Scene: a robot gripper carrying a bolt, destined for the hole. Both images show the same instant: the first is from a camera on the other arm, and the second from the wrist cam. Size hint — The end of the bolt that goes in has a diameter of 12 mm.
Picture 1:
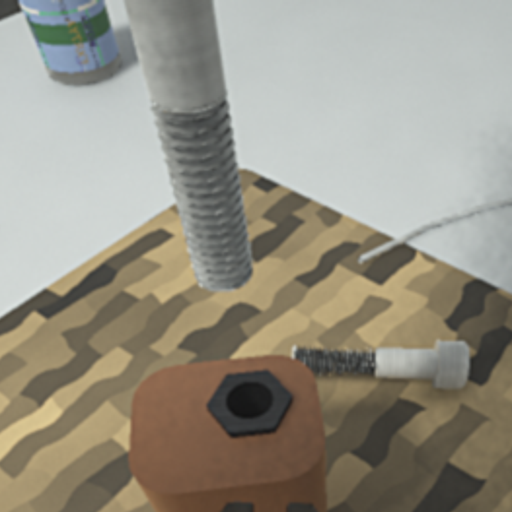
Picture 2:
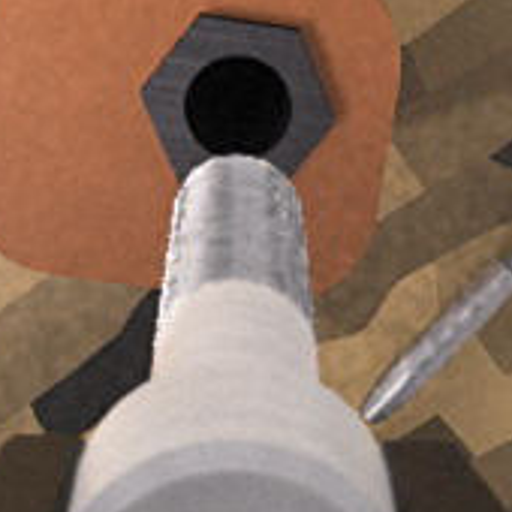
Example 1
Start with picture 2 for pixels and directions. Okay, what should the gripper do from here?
It's lined up and straight, so slide it straight in.

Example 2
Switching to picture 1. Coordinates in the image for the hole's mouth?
(249, 399)

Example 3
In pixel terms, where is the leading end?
(224, 273)

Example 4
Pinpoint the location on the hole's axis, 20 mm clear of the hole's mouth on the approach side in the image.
(238, 346)

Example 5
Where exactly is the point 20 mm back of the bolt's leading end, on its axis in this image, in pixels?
(205, 178)

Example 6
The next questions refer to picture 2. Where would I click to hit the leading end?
(238, 215)

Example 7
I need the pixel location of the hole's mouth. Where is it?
(238, 108)

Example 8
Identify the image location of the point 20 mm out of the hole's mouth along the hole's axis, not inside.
(236, 154)

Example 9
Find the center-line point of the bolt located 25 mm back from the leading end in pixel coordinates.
(236, 312)

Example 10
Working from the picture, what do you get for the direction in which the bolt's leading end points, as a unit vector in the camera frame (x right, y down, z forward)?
[-0.08, -0.37, 0.92]

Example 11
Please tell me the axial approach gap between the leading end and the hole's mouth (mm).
40.8 mm

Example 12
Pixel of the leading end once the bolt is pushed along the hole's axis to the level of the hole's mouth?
(240, 108)

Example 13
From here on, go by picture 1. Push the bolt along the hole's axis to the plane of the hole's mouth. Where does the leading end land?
(250, 399)
